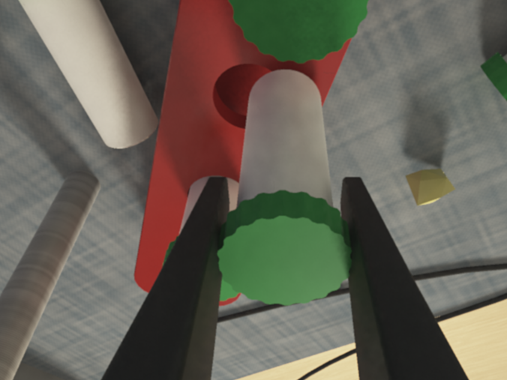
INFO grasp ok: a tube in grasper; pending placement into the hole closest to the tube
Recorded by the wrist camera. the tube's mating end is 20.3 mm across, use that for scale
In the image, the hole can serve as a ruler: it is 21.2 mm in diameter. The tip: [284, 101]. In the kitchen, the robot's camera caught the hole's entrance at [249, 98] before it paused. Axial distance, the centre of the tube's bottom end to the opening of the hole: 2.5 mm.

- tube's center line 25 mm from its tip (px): [284, 153]
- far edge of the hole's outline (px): [248, 129]
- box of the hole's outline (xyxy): [212, 63, 286, 129]
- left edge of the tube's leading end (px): [252, 99]
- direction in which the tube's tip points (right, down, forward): [0.00, -0.67, 0.74]
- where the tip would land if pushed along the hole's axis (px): [284, 97]
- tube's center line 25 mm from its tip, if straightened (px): [284, 153]

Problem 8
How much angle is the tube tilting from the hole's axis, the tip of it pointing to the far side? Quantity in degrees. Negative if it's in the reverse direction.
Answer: 0

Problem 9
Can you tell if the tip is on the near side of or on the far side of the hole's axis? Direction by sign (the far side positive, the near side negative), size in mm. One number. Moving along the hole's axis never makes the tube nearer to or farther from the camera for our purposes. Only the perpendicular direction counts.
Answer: -1.2

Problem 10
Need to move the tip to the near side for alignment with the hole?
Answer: no

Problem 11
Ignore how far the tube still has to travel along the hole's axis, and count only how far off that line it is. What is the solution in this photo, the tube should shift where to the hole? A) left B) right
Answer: A

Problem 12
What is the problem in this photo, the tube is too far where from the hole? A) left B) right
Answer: B
